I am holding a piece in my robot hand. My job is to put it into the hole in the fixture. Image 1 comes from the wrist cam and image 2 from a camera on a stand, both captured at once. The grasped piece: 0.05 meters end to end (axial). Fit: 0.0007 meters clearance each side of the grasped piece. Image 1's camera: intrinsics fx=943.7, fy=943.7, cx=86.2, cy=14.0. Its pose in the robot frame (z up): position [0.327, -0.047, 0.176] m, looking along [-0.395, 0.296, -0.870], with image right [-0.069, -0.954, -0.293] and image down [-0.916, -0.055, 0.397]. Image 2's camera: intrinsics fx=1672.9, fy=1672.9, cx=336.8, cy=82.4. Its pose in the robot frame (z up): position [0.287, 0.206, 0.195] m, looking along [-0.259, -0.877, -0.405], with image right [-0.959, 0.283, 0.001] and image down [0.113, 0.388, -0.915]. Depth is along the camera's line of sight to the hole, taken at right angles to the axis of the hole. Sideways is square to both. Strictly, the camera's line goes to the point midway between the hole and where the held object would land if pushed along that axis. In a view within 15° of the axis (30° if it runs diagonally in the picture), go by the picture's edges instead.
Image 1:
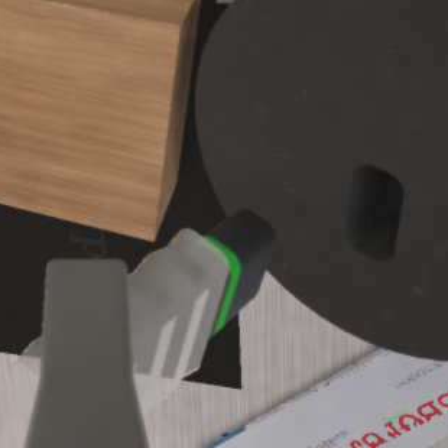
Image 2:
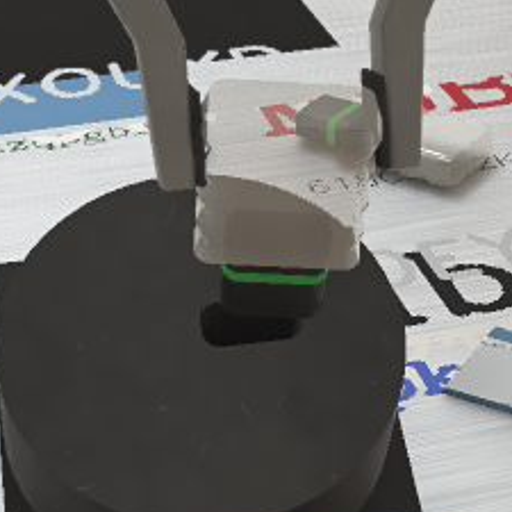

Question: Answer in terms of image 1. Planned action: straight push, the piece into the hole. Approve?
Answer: Not yet. Twist the piece 11° counterclockwise, as seen from its tail end. Shift the piece 8.6 mm toward the bottom of the picture and 5.7 mm to the near side. Then guide it straight in.

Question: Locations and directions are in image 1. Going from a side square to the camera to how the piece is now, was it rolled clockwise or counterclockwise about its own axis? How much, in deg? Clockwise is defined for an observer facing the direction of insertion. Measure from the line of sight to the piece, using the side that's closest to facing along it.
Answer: Counterclockwise, 22°

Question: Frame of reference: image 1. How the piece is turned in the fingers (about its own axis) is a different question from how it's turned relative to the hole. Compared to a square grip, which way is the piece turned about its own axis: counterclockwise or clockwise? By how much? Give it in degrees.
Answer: Clockwise, 11°
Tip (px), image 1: (248, 252)
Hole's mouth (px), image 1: (373, 213)
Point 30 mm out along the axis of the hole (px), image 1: (279, 301)
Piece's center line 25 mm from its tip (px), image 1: (151, 333)
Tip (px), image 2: (270, 298)
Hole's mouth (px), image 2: (251, 321)
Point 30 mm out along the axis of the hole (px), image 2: (260, 223)
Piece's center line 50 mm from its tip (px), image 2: (292, 105)
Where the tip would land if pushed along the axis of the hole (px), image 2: (262, 369)
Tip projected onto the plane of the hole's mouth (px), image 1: (320, 192)
